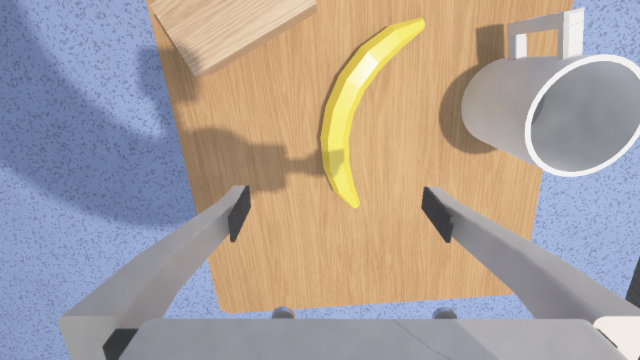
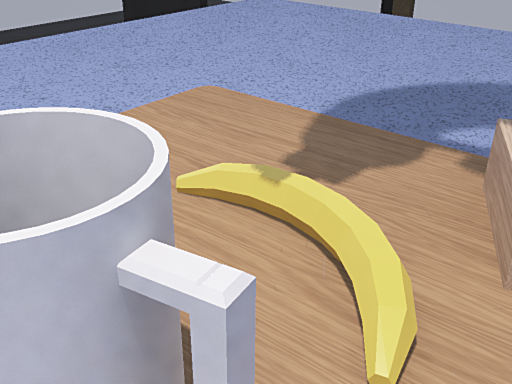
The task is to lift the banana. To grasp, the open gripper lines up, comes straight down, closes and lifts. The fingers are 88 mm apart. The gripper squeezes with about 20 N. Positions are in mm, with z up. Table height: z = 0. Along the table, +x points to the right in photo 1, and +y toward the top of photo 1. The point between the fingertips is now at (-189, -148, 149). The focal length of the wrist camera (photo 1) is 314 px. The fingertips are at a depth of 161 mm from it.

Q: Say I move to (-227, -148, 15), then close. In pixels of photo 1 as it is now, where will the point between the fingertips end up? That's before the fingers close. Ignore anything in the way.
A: (286, 138)

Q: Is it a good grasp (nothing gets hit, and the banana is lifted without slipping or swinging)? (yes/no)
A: no
